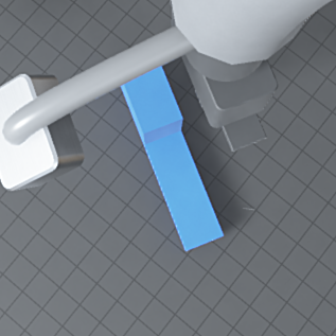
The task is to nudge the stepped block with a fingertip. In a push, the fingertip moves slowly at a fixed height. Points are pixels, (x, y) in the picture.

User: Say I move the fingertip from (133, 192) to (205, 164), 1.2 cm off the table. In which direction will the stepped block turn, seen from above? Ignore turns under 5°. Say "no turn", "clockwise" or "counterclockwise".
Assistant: counterclockwise
